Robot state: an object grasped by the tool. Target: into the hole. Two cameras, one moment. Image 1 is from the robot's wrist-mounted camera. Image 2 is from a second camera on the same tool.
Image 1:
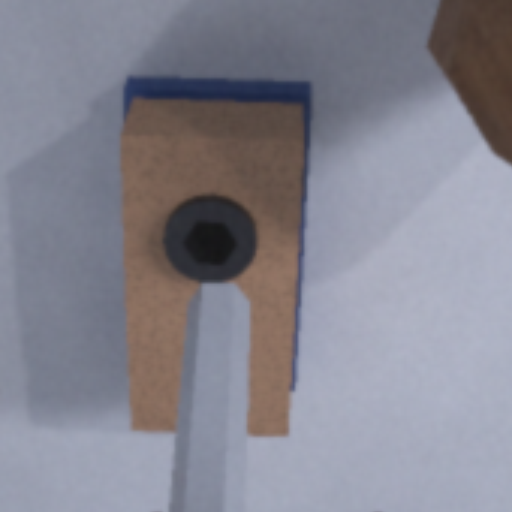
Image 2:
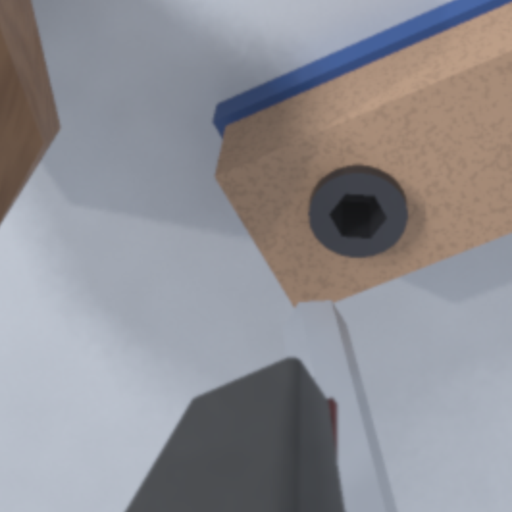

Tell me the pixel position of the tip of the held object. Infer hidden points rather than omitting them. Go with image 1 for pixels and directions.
(219, 300)

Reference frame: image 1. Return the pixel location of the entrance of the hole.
(210, 243)

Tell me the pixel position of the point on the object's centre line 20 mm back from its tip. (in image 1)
(212, 409)

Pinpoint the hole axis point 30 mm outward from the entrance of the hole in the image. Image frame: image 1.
(198, 348)

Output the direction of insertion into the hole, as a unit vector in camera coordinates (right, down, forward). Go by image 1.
[0.00, -0.37, 0.93]

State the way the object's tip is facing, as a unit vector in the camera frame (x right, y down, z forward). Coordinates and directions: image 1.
[0.00, -0.53, 0.85]

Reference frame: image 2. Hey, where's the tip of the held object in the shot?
(314, 323)

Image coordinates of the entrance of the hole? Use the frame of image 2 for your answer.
(358, 216)

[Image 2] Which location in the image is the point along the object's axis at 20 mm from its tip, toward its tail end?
(336, 422)

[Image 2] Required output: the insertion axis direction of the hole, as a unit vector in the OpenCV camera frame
[0.01, -0.38, 0.92]

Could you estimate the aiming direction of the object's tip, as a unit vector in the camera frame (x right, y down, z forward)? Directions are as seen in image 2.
[-0.15, -0.30, 0.94]

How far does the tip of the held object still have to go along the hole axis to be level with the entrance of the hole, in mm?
26 mm

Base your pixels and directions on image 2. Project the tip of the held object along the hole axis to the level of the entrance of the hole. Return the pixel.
(319, 216)

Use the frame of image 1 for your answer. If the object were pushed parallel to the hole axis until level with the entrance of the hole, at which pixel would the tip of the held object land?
(226, 215)

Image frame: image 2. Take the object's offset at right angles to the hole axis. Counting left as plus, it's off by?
6 mm

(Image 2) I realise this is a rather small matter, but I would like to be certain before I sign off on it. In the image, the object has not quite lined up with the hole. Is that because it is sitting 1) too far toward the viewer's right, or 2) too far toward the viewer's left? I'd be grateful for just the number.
2

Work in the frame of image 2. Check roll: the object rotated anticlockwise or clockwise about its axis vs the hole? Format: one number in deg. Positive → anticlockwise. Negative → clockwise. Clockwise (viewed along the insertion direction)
+2

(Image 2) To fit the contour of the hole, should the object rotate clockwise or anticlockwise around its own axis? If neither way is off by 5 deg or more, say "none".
none

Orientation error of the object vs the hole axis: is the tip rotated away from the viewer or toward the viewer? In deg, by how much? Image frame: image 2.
5 deg away

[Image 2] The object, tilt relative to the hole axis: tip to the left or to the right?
left

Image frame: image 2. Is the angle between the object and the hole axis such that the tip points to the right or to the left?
left
